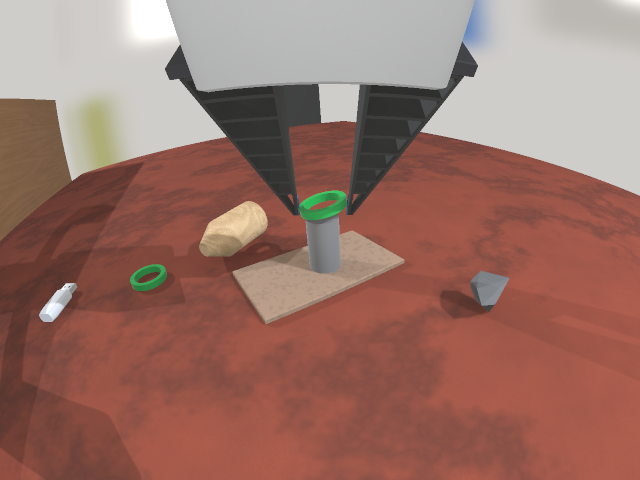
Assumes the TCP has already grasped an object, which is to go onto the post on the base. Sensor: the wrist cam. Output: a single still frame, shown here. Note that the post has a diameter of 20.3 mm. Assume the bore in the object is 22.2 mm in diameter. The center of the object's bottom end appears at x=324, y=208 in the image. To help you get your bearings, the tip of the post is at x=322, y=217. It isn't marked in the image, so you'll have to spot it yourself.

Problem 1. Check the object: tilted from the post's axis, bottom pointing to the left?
No

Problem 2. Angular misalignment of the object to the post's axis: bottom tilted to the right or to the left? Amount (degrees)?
12° right

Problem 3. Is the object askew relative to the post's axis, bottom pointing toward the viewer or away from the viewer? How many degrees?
2° away

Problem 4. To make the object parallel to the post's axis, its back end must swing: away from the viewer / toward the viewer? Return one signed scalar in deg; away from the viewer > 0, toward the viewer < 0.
2

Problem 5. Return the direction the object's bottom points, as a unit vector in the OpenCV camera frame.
[0.27, 0.84, 0.47]

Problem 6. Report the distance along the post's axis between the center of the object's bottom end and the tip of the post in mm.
5.5 mm

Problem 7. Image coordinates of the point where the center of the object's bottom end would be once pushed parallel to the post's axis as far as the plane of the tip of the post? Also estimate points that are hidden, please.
x=324, y=216

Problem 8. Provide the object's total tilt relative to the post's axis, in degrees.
12
